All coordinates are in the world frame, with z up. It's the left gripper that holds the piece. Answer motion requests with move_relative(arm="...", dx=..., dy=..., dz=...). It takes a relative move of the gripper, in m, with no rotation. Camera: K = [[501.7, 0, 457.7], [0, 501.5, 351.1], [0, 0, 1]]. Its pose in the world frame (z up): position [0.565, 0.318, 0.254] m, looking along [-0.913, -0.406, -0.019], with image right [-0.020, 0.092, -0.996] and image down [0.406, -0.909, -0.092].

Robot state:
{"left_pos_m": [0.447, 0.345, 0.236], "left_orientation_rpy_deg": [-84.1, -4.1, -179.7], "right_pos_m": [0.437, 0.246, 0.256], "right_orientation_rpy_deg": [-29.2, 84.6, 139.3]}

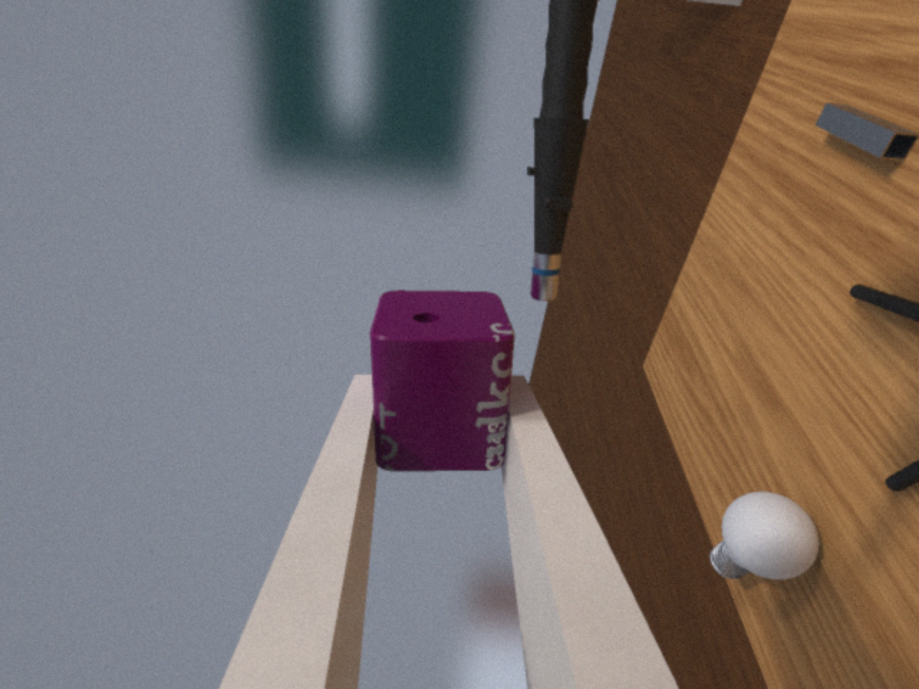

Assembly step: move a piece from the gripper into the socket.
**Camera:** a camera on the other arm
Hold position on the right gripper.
move_relative(arm="right", dx=0.000, dy=0.000, dz=0.000)
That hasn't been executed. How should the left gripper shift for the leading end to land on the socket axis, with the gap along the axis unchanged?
move_relative(arm="left", dx=0.002, dy=-0.002, dz=0.028)
